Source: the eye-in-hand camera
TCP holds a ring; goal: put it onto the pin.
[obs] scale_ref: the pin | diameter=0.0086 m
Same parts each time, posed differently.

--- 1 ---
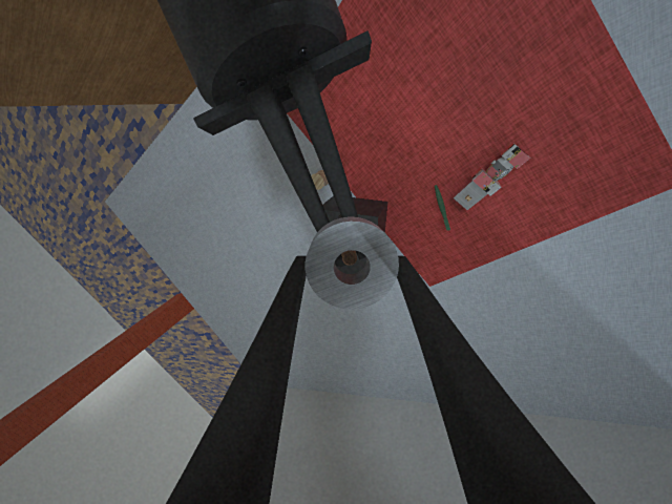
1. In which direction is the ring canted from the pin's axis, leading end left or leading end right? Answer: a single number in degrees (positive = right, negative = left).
0
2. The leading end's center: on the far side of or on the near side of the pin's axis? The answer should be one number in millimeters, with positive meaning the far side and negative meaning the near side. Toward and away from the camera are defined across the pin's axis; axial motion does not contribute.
-2
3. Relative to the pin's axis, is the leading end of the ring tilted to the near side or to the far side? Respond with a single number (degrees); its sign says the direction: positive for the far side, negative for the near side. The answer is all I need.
0

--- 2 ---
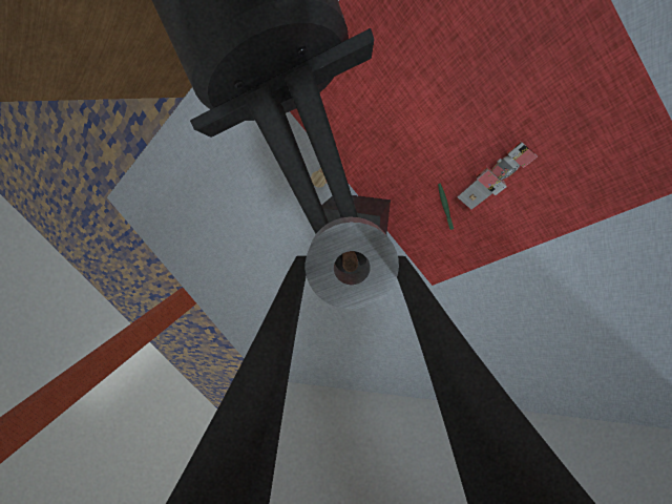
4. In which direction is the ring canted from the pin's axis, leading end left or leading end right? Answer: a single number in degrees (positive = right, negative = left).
-1
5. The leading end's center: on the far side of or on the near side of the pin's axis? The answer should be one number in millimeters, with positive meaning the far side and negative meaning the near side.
-4
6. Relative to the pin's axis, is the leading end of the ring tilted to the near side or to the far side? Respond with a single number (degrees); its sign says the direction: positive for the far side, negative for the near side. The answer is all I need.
0

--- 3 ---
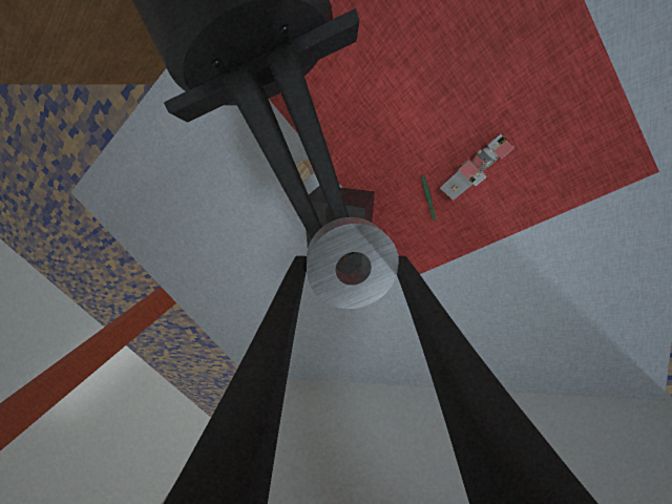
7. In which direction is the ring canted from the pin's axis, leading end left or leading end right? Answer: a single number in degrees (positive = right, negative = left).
-4
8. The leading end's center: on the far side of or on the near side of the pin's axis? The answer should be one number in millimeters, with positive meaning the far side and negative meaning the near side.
+3
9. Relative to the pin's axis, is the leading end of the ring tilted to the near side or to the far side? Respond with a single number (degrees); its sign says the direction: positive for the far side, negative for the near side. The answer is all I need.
-2

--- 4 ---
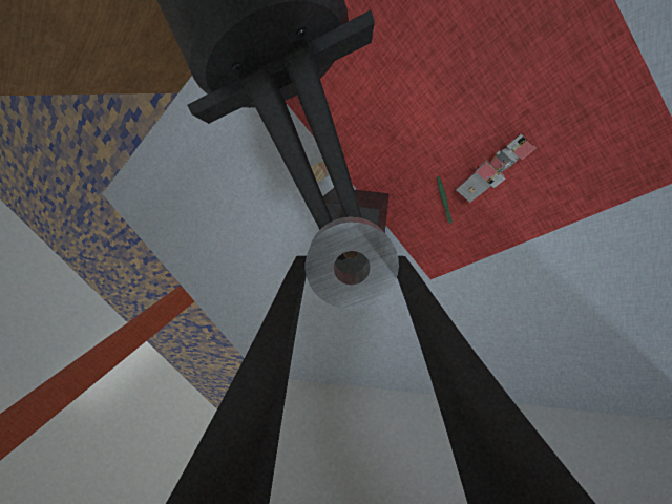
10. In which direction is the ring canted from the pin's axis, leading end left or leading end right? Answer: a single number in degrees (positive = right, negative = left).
0
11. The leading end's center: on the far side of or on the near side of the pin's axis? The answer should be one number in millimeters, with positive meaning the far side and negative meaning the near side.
+3
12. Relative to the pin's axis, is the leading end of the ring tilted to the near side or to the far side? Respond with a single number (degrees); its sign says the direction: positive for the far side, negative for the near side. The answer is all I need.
0

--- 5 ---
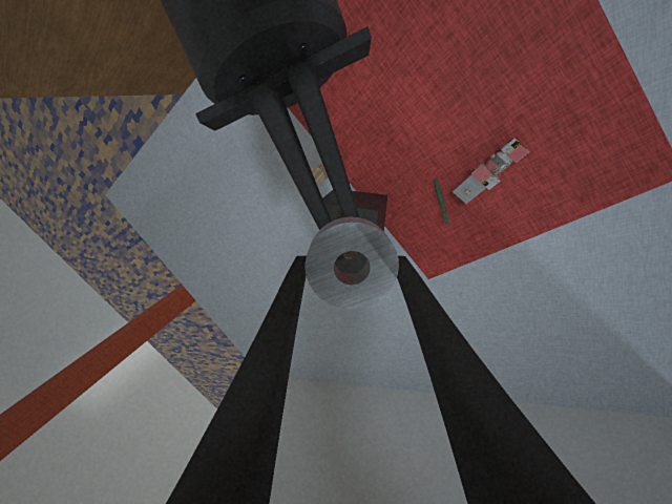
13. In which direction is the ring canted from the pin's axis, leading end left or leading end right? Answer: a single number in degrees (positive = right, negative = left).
0
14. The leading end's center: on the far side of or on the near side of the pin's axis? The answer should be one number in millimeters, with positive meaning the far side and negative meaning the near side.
0
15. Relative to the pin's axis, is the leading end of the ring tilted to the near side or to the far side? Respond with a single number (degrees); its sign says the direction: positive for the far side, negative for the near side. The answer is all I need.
0
